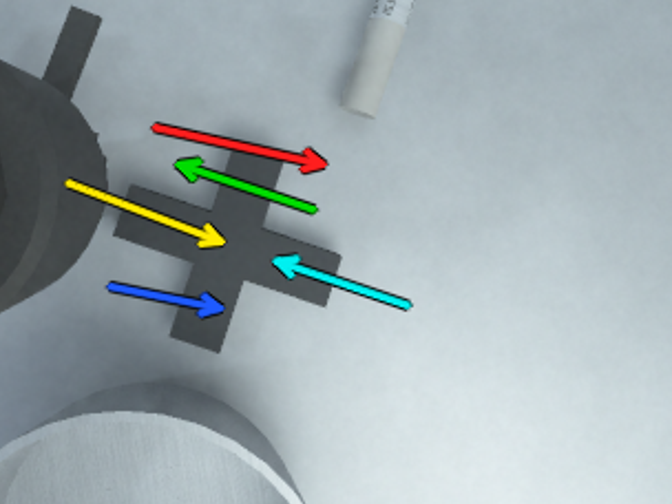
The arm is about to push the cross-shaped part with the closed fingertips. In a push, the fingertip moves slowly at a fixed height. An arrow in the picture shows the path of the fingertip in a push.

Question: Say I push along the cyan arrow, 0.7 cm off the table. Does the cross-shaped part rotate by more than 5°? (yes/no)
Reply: no
